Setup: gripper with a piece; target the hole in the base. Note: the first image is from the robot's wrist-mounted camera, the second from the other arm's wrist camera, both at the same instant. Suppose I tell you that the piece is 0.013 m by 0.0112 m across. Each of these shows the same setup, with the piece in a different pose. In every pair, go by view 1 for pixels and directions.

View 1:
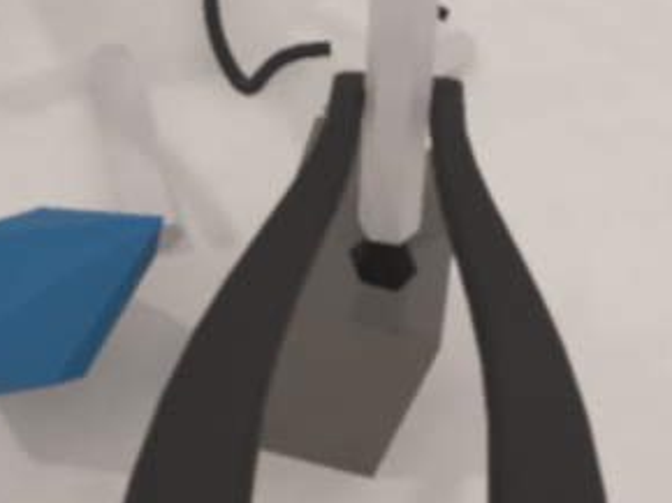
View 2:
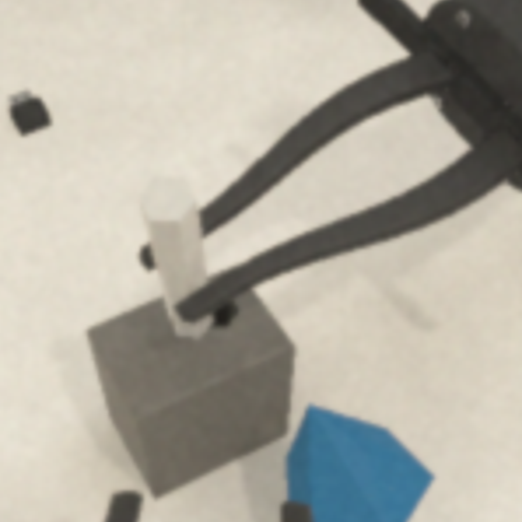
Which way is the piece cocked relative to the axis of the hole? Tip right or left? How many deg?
right, 14 degrees

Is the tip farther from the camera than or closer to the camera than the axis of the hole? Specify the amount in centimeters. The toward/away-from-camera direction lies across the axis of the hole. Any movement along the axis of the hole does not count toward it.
farther, 0.82 cm
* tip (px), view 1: (389, 224)
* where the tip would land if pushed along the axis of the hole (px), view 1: (386, 229)

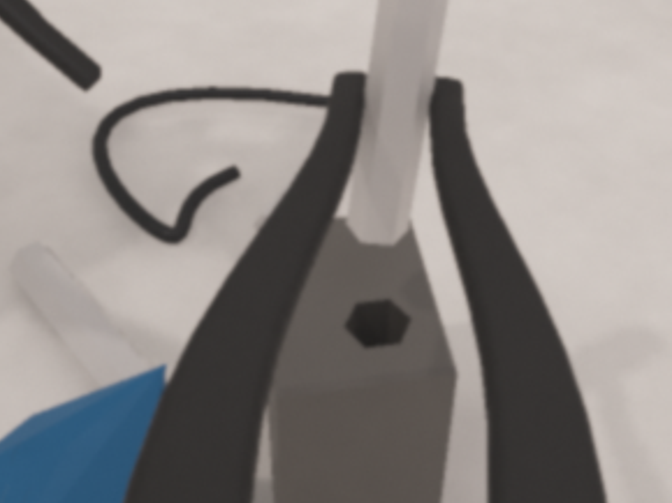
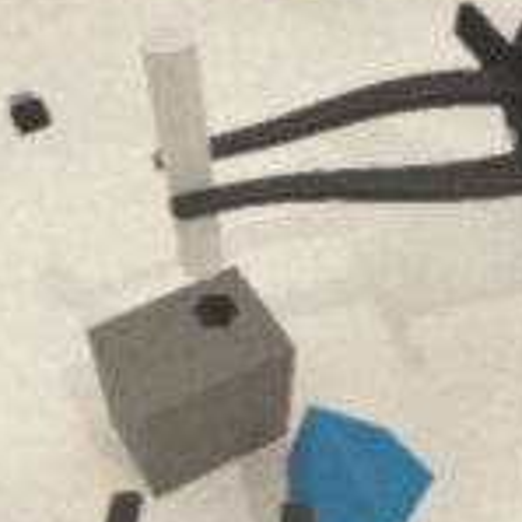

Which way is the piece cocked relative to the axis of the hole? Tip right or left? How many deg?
left, 5 degrees

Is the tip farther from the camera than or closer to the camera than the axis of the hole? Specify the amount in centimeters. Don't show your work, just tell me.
farther, 0.34 cm

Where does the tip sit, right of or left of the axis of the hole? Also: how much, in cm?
left, 0.14 cm
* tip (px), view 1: (377, 226)
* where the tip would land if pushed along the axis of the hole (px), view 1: (372, 311)

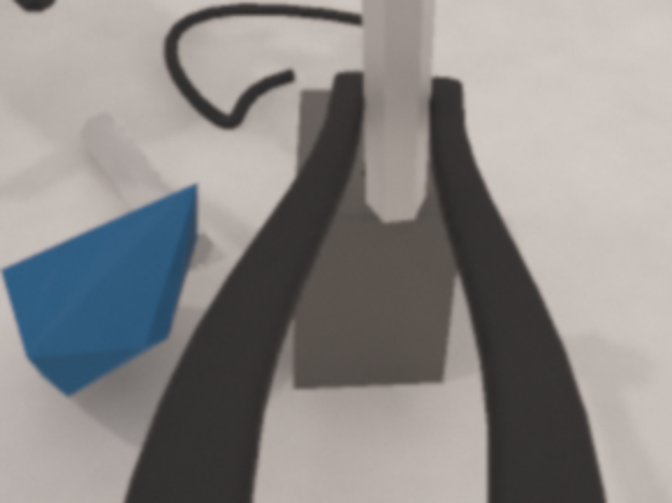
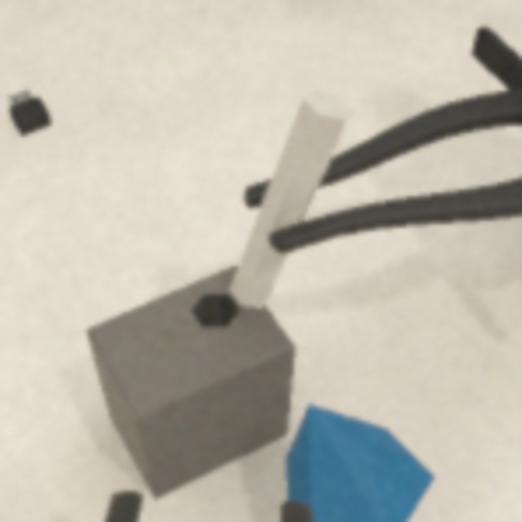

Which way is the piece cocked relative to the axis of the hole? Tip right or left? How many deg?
right, 2 degrees

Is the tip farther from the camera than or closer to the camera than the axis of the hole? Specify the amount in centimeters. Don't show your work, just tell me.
closer, 1.18 cm

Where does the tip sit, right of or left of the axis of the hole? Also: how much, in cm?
right, 0.08 cm
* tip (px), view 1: (395, 199)
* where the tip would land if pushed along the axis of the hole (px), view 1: (395, 205)
